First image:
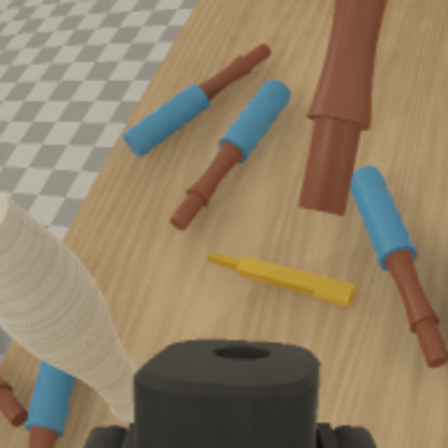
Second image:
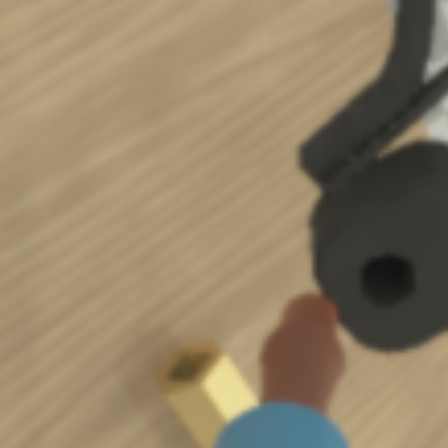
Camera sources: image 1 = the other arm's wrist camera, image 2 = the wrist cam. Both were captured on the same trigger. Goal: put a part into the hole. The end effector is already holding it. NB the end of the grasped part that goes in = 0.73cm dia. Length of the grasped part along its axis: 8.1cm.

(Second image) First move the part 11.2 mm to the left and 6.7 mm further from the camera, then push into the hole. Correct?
Not yet. That move goes the wrong way. Tilt the part's tail end 4.5 degrees to the right and 8.6 degrees further from the camera, pivoting on its tip. Shift the part 11.2 mm to the right and 6.7 mm further from the camera. Then guide it straight in.
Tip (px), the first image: (321, 211)
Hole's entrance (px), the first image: (242, 352)
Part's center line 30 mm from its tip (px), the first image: (356, 24)
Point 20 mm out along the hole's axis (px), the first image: (245, 215)
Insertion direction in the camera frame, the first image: [-0.02, 0.99, 0.13]
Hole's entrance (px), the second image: (387, 280)
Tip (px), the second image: (310, 319)
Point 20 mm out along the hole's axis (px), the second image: (401, 348)
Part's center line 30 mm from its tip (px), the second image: (291, 418)
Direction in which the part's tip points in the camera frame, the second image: [0.12, -0.29, 0.95]
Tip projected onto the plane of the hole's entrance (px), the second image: (304, 250)
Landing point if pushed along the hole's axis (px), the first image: (316, 344)
